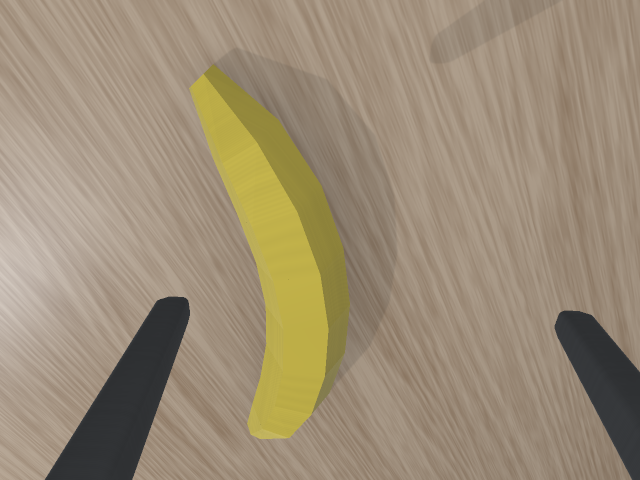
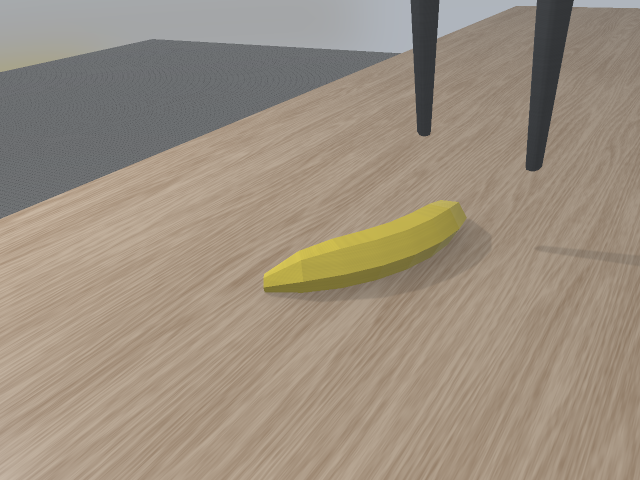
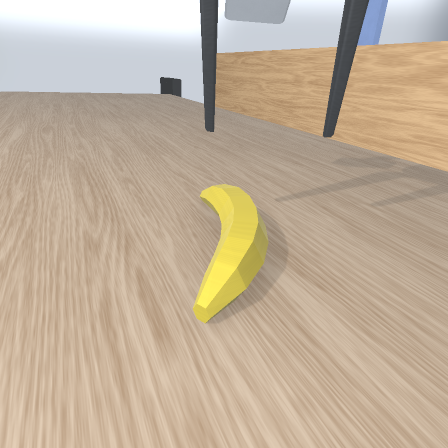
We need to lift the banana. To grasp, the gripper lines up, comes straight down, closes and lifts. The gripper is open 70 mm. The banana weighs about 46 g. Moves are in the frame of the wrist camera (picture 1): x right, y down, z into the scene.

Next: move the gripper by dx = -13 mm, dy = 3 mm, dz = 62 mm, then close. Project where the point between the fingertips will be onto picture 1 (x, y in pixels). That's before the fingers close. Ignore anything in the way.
(311, 292)

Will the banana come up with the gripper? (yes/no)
yes
